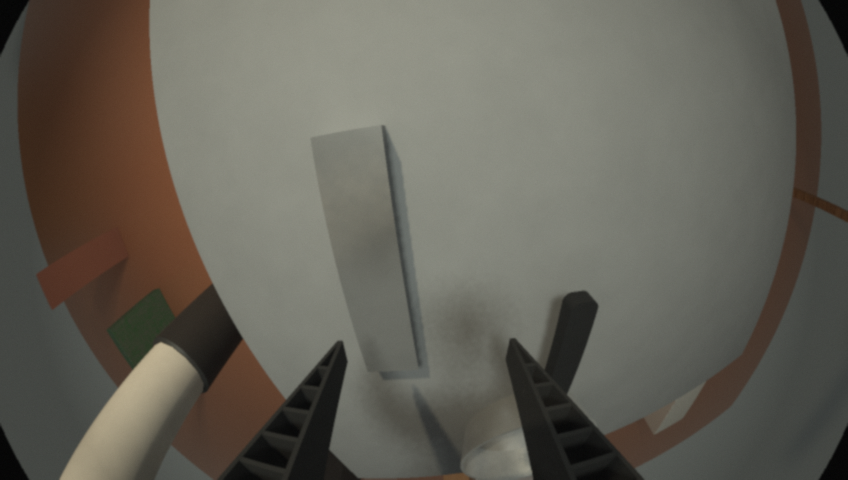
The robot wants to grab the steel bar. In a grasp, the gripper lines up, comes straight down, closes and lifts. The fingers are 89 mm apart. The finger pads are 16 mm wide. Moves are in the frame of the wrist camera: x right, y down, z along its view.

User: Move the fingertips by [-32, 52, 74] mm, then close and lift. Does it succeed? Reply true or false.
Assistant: false

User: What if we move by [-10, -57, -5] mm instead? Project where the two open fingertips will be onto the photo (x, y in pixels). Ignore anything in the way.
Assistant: [320, 247] and [495, 245]
